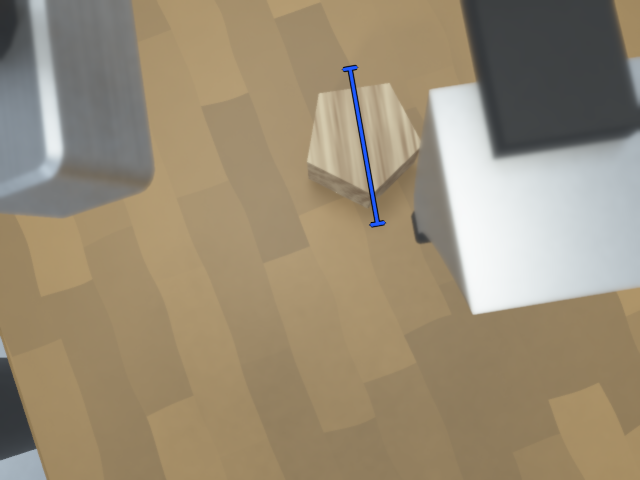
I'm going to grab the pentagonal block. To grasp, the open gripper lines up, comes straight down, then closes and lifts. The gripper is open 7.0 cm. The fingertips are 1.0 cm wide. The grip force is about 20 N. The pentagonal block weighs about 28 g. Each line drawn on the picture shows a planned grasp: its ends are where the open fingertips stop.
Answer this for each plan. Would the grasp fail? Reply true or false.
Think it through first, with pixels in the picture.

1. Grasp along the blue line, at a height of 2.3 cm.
Open fingertips: (350, 68) and (377, 223)
Way in: clear.
The fingers overlap it by 0.6 cm from their tips.
Width at the pads: 4.6 cm
Once gripped, the pads press on it head-on.
Weight: about 28 g
Center of mass: (360, 145), 0.1 cm horizontally from the middle of where it's gripped
The pads can hold that.
Answer: false
